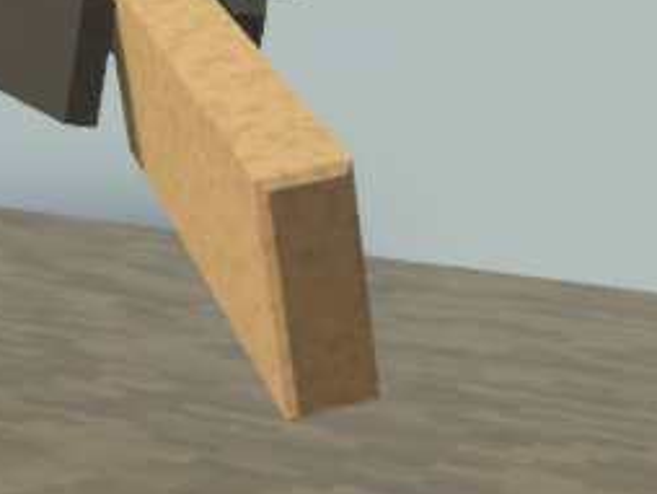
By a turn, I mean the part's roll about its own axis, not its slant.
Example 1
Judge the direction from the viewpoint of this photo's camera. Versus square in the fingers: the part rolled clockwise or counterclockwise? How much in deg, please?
19 degrees counterclockwise

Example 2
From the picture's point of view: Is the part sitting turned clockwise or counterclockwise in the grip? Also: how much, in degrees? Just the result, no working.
19 degrees counterclockwise

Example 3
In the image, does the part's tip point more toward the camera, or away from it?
toward
